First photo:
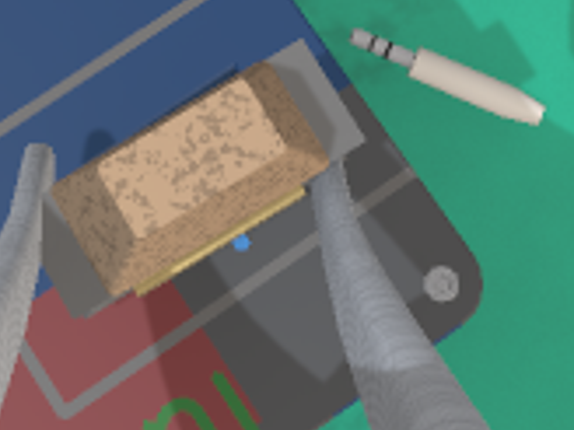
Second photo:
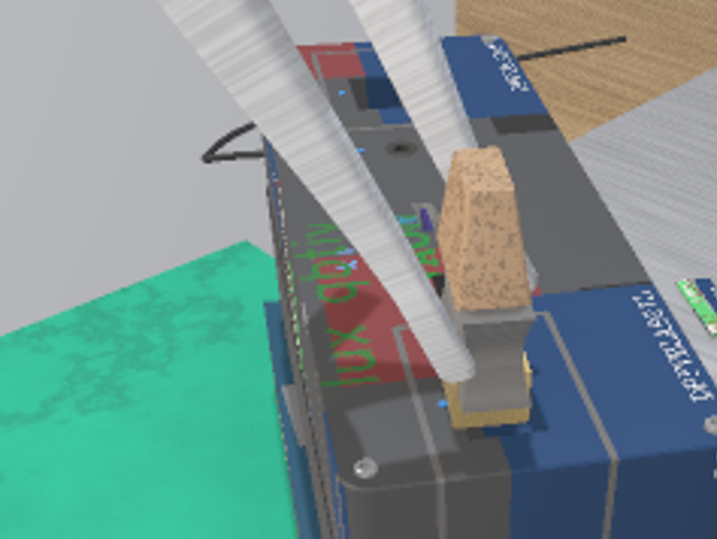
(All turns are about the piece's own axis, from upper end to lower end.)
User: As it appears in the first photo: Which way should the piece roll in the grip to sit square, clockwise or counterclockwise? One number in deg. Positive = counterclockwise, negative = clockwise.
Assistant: -31
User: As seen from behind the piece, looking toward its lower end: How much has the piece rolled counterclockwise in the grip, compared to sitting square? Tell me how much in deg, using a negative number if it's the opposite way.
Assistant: +31
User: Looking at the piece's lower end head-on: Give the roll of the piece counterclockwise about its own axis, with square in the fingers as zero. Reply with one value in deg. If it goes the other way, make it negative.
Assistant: -31
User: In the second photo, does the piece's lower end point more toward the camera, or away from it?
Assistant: Away
